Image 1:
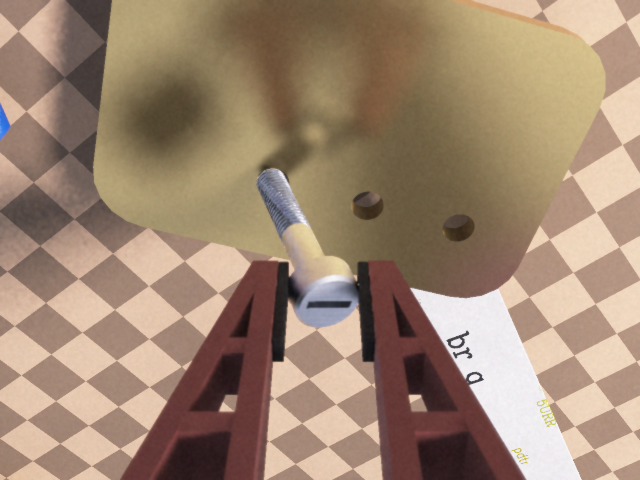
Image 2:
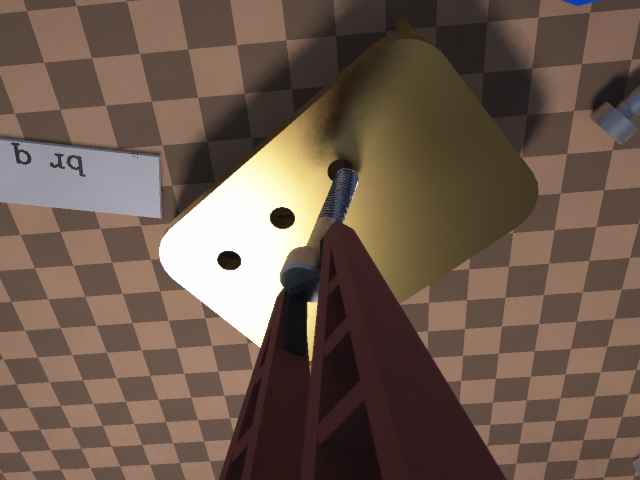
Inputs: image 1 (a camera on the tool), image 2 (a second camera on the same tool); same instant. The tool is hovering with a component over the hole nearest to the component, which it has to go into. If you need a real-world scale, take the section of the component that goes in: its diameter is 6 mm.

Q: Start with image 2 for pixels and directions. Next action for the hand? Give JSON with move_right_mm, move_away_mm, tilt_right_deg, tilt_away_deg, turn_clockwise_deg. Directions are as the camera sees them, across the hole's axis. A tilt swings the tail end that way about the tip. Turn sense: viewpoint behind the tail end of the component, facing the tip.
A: {"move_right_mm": -1.5, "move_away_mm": -0.8, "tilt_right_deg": 17, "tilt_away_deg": -10, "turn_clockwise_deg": 0}
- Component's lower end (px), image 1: [270, 180]
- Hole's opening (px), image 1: [272, 182]
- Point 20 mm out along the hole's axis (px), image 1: [266, 234]
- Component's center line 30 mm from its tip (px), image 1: [316, 276]
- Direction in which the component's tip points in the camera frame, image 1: [-0.31, -0.60, 0.73]
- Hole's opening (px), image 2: [340, 171]
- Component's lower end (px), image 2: [347, 177]
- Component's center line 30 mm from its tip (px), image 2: [314, 261]
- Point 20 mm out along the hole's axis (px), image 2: [344, 210]
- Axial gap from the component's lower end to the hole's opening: 2 mm
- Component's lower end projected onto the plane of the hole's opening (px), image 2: [347, 173]
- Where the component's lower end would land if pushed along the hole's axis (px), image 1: [270, 175]
